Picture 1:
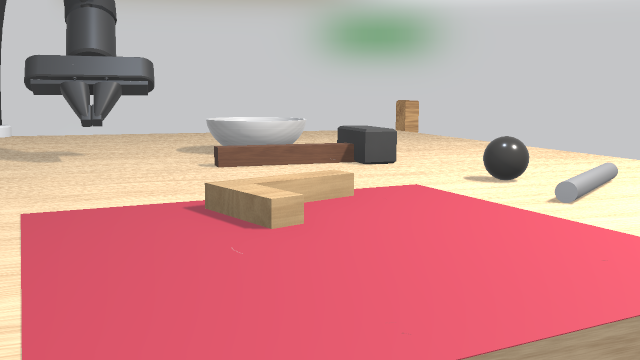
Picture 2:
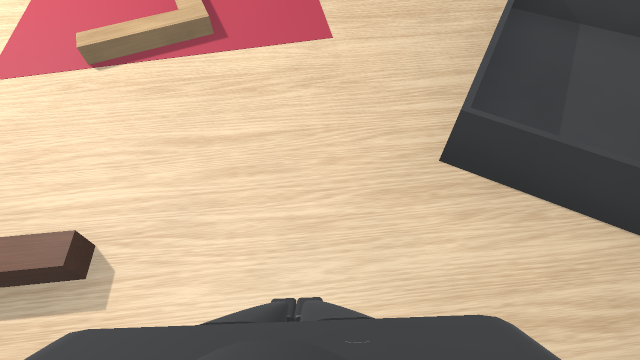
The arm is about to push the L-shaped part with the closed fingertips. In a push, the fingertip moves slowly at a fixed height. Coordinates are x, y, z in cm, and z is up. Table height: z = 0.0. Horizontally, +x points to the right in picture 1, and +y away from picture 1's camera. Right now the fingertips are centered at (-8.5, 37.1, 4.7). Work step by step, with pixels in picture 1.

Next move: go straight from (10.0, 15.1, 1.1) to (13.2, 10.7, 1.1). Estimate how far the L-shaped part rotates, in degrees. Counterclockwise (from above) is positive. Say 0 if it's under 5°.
Center of mass: (277, 193)
Path: (226, 186) to (261, 196)
Looking along the push, its line passes 2.0 cm right of the center of mass.
Pushing on the right turns it counterclockwise.
Answer: 29
